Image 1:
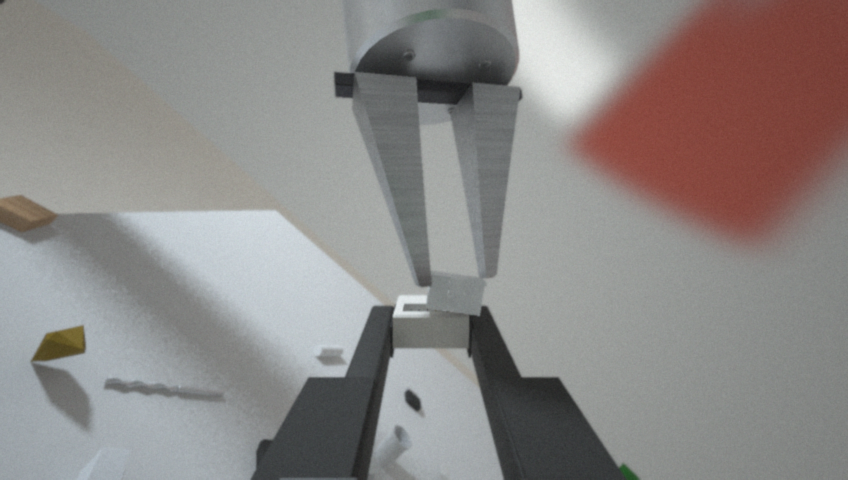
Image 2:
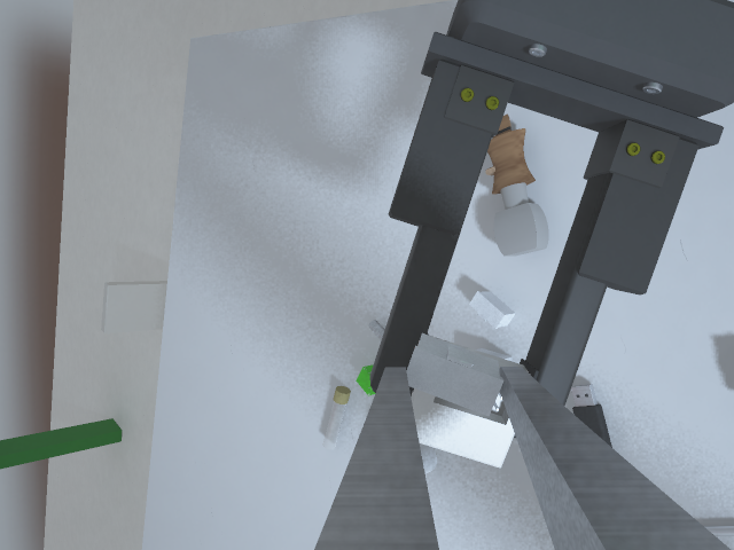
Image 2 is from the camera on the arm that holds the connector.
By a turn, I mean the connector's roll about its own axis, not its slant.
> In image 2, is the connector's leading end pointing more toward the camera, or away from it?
Away

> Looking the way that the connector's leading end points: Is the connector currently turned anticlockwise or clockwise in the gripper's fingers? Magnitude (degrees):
Clockwise, 18°

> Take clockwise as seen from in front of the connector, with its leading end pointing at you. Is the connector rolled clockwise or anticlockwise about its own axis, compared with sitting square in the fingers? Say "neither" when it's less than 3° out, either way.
Anticlockwise
